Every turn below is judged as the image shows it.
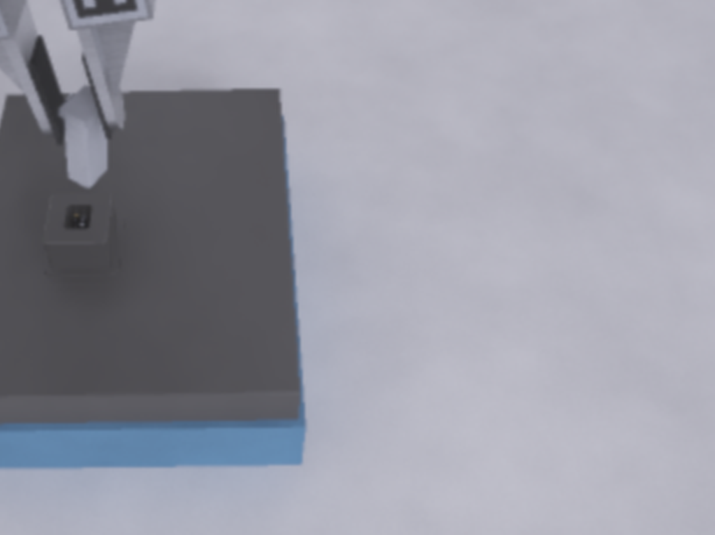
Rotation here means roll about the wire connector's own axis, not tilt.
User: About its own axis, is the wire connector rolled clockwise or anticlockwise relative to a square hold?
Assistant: Clockwise

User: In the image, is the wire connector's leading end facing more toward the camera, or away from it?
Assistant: Away
